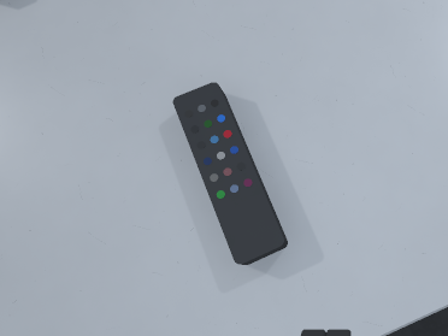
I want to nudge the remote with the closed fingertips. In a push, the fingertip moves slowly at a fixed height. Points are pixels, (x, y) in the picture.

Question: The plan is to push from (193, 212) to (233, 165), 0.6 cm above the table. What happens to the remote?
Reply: It slides along with almost no turn.
